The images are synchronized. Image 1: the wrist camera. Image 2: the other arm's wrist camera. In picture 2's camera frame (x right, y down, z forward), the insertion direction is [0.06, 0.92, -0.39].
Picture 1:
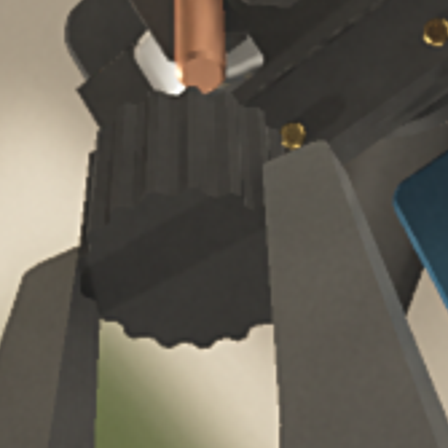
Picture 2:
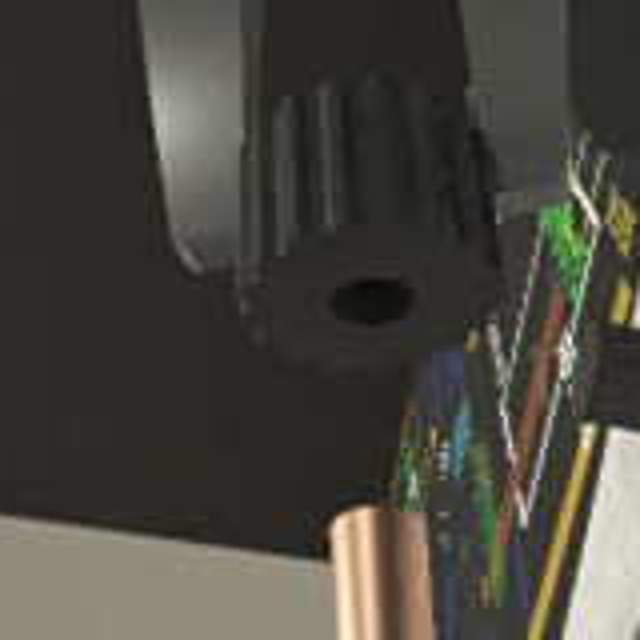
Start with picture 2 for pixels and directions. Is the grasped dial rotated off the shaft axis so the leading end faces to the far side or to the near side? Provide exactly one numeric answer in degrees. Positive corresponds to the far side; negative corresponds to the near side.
0.9

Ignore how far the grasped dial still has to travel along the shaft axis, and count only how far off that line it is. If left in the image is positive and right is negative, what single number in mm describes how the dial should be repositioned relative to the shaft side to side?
+1 mm

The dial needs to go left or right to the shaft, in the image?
Left

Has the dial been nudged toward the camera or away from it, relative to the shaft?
Away from it

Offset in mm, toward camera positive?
-4 mm

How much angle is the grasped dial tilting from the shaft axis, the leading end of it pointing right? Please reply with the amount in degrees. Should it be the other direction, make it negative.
0.6

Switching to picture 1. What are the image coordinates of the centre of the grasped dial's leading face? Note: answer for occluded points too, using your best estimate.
[188, 165]

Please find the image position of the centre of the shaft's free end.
[201, 74]

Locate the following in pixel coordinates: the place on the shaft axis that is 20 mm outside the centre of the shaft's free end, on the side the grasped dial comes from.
[204, 179]

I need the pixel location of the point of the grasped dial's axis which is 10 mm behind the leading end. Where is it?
[189, 232]

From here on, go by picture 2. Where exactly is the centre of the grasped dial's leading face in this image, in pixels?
[373, 302]

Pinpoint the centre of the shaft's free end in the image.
[377, 518]

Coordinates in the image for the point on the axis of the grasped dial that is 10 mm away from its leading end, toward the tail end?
[365, 207]

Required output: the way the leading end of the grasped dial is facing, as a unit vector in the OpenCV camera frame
[0.07, 0.92, -0.38]

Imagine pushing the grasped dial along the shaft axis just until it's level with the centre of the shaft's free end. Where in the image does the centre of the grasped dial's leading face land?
[388, 538]

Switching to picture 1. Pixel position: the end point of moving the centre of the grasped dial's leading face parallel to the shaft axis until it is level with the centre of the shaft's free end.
[187, 54]

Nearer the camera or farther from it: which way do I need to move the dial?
Farther from it.

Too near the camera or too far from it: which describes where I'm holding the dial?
Too near the camera.
